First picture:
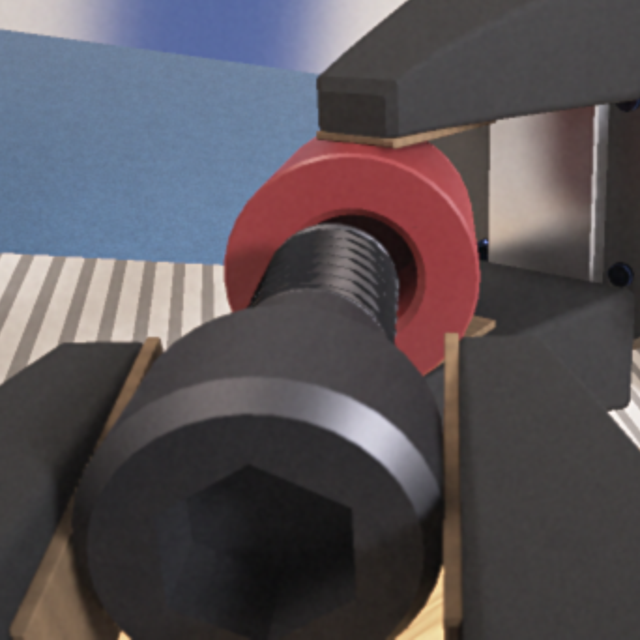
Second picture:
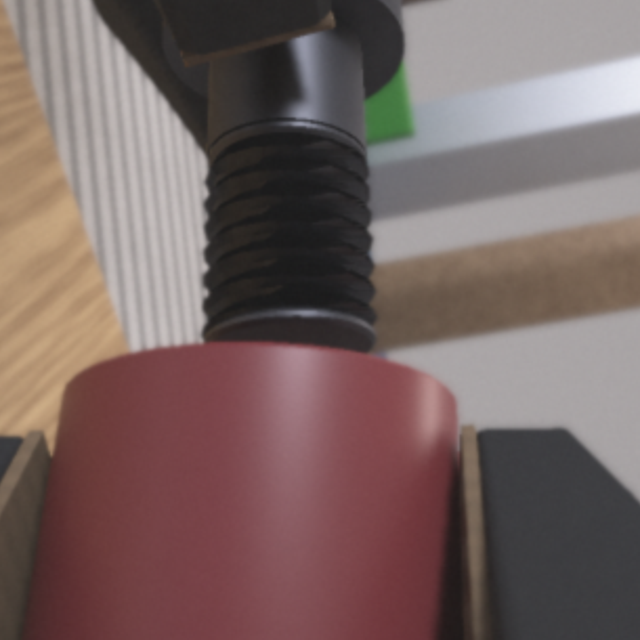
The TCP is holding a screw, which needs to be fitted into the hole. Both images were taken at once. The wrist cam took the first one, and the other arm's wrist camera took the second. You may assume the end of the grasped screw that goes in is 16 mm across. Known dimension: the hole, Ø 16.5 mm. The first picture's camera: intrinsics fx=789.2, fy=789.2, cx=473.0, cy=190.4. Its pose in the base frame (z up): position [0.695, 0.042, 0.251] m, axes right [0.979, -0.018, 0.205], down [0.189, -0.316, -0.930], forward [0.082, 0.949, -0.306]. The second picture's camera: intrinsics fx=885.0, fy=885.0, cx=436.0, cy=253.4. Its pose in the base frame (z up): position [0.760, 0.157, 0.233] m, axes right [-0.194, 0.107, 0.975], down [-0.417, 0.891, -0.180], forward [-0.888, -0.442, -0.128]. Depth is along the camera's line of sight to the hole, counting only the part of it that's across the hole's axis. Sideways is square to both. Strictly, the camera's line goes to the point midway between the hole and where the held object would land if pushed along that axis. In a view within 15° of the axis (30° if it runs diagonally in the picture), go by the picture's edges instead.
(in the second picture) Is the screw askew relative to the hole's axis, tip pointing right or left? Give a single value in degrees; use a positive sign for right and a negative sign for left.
4
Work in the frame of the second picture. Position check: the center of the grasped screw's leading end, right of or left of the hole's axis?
right
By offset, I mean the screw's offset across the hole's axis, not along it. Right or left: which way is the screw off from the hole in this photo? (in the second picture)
It's off to the right.
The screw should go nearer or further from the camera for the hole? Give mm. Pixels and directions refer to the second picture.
Nearer, 1.3 mm.
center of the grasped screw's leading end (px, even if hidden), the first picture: x=333, y=283
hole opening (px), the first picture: x=352, y=279
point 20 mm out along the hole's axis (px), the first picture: x=330, y=346
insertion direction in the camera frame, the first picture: [-0.04, -0.23, 0.97]
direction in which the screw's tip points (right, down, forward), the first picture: [-0.06, -0.29, 0.95]
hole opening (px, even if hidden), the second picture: x=267, y=404
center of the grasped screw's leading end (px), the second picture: x=291, y=349
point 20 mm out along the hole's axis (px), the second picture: x=281, y=198
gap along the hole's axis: 5.4 mm
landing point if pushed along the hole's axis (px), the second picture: x=288, y=409
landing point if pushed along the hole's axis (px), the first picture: x=338, y=268
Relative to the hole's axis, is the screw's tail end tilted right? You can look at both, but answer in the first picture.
yes
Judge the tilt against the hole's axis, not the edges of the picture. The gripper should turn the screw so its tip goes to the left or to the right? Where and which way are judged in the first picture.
So the tip goes to the right.
